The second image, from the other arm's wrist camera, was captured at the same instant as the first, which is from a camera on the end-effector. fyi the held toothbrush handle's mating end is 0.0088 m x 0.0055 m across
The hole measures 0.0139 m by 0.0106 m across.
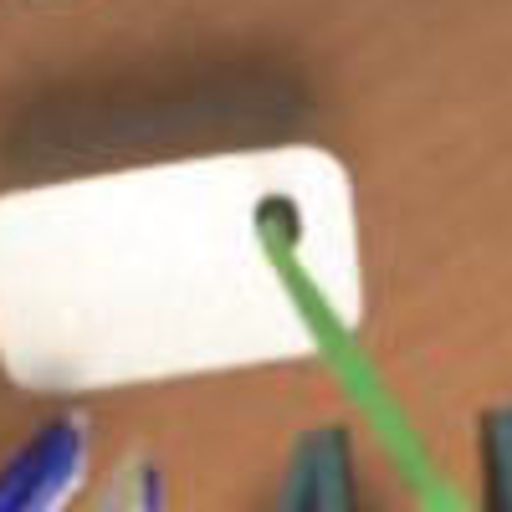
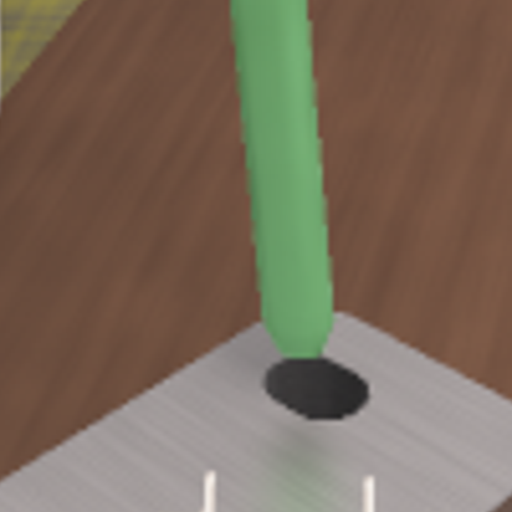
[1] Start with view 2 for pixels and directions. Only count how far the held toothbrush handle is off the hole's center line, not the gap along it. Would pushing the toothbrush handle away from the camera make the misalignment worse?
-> No
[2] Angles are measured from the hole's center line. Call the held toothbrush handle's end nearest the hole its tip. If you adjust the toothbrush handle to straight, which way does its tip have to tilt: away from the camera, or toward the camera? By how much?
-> Away from the camera, 12 degrees
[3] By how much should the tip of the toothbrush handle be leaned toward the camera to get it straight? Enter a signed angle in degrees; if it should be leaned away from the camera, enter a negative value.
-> -12°
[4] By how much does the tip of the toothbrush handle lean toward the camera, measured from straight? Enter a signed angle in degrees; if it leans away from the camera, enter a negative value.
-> 12°
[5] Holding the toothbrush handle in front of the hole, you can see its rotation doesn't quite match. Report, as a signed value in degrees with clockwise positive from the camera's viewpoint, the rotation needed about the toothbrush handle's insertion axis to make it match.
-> +23 degrees
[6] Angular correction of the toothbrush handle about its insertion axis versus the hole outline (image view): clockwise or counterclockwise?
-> clockwise
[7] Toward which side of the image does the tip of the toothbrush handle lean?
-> Right
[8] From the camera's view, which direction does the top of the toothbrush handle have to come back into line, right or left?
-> Right
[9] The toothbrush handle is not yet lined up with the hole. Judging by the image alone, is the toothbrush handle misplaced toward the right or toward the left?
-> Toward the left
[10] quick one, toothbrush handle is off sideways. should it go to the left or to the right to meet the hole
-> to the right
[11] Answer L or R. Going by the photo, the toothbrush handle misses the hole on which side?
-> L
